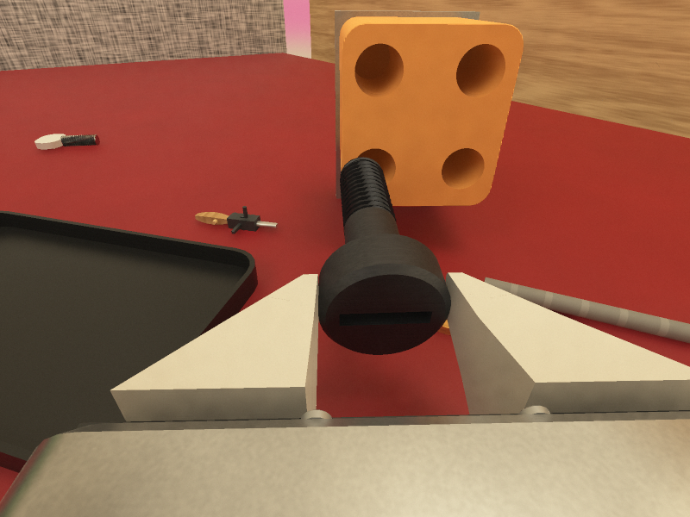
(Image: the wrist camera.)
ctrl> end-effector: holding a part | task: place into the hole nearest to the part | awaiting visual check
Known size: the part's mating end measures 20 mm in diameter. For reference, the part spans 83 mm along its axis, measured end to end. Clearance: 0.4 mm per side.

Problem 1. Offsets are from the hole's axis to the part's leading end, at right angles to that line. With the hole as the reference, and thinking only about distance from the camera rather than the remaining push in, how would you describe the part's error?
Closer to the camera than the target

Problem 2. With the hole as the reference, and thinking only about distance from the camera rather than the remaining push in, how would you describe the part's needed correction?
Further from the camera

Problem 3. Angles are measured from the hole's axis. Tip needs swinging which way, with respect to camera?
Away from the camera.

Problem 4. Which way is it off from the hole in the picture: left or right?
Left

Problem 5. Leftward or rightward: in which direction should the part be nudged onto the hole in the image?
Rightward

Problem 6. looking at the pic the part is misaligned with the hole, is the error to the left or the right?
to the left
